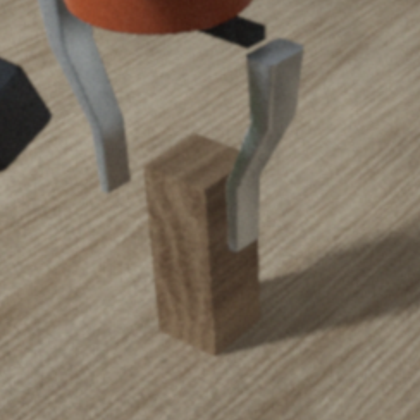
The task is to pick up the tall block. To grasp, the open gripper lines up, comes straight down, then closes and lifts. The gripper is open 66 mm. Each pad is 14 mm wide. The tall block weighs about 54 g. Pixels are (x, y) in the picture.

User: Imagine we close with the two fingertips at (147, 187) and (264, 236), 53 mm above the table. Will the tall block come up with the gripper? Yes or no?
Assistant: Yes
